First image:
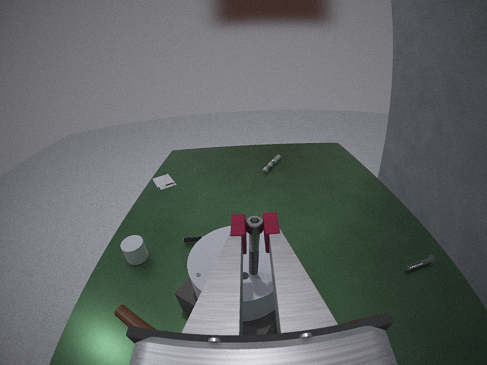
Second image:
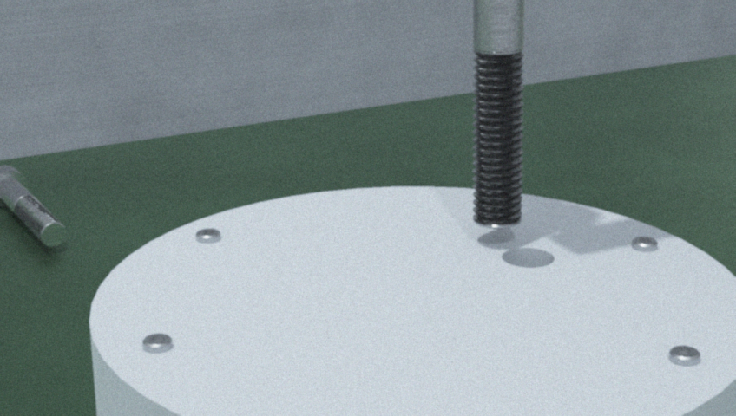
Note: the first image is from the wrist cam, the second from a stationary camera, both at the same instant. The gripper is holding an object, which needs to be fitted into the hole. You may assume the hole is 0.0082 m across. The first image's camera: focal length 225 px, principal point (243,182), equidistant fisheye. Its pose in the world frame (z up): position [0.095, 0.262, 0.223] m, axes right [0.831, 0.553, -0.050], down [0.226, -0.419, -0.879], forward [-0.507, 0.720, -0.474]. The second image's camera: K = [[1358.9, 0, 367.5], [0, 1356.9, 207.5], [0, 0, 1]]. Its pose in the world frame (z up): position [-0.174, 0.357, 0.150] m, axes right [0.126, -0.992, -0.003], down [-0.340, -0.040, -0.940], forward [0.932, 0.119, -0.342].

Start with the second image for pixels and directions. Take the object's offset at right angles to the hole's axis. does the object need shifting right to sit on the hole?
yes

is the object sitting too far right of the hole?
no

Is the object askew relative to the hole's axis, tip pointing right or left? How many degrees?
1° right

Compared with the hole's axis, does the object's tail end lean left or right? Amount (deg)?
1° left

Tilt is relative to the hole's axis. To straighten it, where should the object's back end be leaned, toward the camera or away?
It should be leaned toward the camera.

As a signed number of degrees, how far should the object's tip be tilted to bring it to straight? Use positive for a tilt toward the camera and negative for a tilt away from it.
-2°

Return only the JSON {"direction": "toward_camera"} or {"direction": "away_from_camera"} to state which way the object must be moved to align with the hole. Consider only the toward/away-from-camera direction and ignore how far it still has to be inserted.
{"direction": "toward_camera"}

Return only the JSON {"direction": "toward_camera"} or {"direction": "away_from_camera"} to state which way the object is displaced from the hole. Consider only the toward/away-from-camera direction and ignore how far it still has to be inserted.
{"direction": "away_from_camera"}
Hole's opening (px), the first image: (244,275)
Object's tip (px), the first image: (253,271)
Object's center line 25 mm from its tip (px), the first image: (253,251)
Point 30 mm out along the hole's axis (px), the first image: (242,251)
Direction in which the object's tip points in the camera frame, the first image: [0.01, 0.88, 0.47]
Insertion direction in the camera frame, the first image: [0.05, 0.88, 0.47]
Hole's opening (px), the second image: (528,257)
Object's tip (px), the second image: (497,221)
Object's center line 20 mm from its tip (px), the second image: (498,99)
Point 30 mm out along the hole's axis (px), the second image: (535,70)
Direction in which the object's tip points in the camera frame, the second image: [0.02, 0.95, 0.31]
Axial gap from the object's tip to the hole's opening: 3.6 mm
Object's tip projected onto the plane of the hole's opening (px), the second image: (496,242)
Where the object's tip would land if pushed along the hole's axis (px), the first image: (253,274)

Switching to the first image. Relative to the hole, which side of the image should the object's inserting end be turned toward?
Right

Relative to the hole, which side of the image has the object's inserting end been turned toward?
Left
